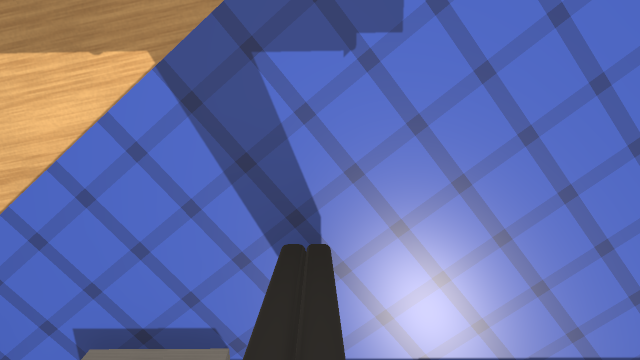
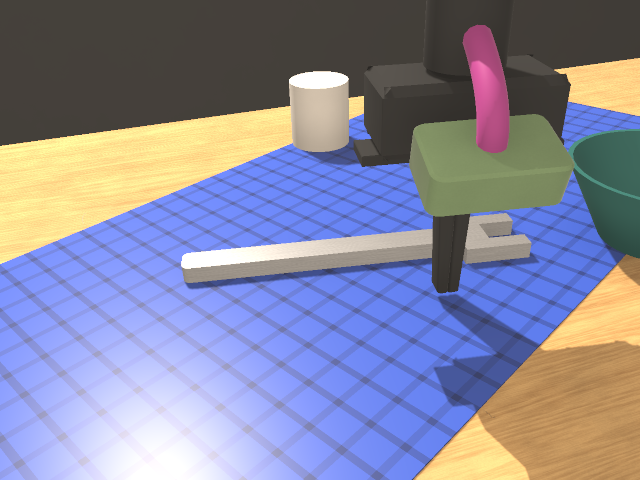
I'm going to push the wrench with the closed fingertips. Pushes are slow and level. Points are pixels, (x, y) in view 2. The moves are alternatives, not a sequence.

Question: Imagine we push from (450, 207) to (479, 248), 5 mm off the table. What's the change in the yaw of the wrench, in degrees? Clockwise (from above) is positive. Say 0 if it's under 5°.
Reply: 16

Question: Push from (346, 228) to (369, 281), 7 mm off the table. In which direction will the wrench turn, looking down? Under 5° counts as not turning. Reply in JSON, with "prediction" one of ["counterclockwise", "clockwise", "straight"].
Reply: {"prediction": "counterclockwise"}

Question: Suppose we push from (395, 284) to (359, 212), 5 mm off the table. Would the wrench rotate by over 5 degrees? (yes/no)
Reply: yes

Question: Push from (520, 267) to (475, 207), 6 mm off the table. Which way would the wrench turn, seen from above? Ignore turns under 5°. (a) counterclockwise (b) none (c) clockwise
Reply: a

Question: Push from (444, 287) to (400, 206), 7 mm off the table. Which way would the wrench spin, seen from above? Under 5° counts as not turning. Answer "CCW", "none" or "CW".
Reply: CCW

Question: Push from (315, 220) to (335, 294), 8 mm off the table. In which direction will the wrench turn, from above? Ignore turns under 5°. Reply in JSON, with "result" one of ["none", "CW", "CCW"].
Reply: {"result": "CCW"}
